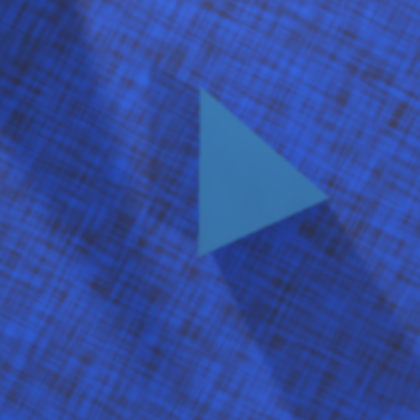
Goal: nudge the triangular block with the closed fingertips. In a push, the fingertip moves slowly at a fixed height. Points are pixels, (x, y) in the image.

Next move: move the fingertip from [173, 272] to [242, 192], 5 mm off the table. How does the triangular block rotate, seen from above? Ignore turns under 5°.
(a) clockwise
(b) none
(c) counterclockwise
c
